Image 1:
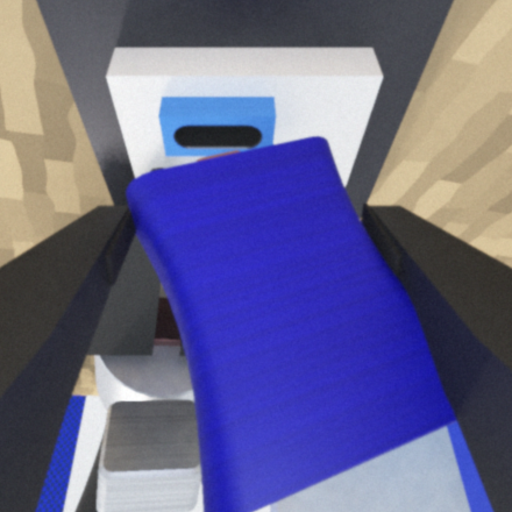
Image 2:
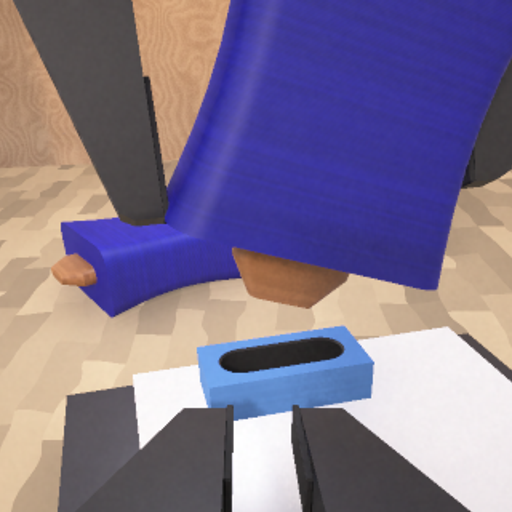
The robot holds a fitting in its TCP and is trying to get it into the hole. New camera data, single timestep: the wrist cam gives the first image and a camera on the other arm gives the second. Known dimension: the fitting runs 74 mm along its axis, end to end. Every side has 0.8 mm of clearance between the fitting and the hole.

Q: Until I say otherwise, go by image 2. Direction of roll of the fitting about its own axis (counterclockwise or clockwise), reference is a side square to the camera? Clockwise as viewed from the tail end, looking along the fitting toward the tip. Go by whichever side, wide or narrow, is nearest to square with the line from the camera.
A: Counterclockwise
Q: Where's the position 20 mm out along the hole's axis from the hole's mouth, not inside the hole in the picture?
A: (280, 261)
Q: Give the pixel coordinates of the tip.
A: (279, 299)
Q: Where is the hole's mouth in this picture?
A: (282, 354)
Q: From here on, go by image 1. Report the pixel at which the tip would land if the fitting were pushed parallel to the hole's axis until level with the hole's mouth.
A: (219, 131)
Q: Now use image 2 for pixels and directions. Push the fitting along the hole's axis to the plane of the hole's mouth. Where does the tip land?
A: (280, 348)
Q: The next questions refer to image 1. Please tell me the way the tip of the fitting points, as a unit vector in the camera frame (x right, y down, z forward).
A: [-0.33, -0.73, 0.60]
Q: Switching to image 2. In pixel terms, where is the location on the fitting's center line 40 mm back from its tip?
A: (350, 82)
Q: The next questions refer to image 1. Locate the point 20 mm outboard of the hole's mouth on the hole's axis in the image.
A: (216, 190)
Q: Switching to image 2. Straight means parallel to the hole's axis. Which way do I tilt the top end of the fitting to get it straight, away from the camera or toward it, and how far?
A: Toward the camera, 6 degrees
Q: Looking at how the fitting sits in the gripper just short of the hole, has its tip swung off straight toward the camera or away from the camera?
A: Its tip has swung 6° toward the camera.
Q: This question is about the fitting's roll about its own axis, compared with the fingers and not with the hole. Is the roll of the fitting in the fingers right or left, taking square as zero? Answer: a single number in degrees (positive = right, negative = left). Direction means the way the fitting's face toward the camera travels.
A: -3
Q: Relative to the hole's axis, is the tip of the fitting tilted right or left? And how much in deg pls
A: Left, 18°
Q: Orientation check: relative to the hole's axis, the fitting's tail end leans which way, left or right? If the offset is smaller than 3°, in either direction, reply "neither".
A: Right
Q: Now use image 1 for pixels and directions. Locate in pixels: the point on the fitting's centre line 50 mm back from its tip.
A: (293, 329)
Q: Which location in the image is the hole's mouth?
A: (218, 137)
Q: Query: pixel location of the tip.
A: (218, 159)
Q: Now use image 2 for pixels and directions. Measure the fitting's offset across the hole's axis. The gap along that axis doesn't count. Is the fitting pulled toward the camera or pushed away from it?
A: pushed
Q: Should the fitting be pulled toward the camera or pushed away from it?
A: pulled
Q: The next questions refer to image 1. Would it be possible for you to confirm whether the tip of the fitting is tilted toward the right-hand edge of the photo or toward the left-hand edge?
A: It is tilted toward the left-hand edge.
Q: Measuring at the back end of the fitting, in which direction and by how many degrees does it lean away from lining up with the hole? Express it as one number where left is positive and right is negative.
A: -19°
